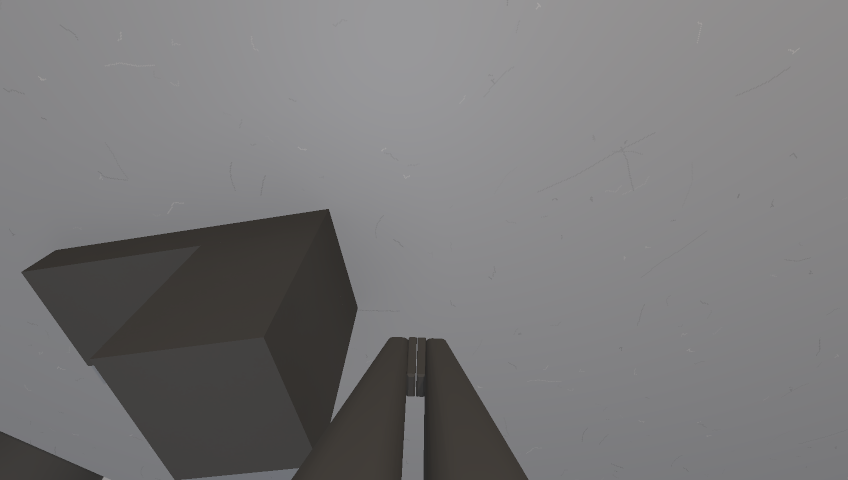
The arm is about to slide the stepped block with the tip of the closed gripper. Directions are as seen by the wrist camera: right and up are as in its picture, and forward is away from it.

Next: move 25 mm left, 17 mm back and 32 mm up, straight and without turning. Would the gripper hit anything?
No

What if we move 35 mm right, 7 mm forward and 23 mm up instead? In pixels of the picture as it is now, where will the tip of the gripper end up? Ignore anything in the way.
(540, 261)

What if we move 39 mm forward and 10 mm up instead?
(418, 293)

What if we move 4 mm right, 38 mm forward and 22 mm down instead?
(430, 380)

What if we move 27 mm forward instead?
(418, 326)

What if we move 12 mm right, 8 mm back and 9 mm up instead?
(465, 318)

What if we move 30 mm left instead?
(305, 347)

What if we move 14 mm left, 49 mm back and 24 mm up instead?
(321, 273)

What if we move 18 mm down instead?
(417, 413)
